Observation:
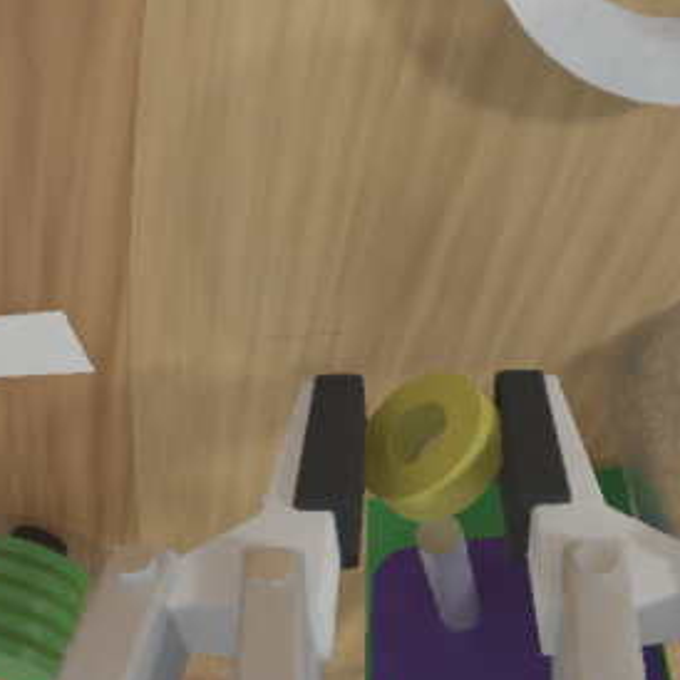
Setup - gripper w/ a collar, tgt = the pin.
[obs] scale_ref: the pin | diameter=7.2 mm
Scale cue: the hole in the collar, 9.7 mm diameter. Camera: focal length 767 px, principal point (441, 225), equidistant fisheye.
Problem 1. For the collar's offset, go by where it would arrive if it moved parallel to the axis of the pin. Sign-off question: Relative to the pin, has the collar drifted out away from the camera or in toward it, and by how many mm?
Out away from the camera, 2.0 mm
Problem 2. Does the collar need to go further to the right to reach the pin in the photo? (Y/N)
N
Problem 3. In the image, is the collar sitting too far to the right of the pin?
Yes
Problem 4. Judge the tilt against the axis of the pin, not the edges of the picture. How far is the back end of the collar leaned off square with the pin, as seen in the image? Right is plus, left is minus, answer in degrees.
-24°
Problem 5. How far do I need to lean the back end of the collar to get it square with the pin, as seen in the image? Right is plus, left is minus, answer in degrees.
24°
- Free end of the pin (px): (438, 534)
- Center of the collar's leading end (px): (445, 458)
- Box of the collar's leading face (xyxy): [386, 398, 508, 522]
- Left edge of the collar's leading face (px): (387, 491)
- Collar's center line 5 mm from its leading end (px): (424, 440)
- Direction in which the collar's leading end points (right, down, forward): [0.54, 0.67, 0.51]
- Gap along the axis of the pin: 16.0 mm
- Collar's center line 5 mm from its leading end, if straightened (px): (440, 436)
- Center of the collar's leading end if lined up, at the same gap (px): (422, 475)
